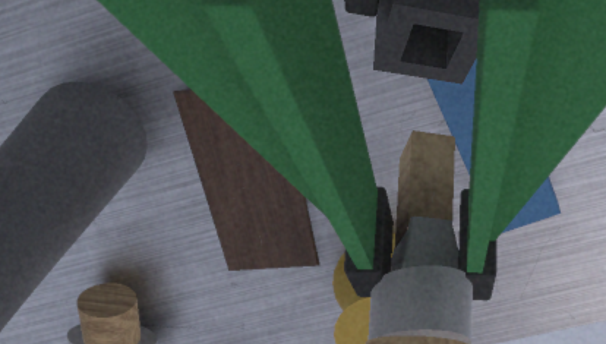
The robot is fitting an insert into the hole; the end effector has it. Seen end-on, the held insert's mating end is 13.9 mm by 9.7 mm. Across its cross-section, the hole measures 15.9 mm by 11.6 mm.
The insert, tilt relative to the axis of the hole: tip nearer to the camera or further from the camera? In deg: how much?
0.0°
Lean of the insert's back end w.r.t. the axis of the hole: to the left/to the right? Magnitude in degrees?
0.0°
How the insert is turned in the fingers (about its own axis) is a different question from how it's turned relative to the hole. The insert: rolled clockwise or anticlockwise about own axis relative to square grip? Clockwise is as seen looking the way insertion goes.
clockwise
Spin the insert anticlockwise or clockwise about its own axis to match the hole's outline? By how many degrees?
0.0°
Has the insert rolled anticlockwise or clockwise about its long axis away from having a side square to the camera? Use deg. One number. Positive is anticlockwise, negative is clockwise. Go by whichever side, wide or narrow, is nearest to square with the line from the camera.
-12.0
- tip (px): (426, 146)
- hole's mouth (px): (430, 47)
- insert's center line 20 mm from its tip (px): (423, 229)
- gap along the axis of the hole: 25.1 mm
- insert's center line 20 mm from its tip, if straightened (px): (423, 229)
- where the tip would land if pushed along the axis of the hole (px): (430, 47)
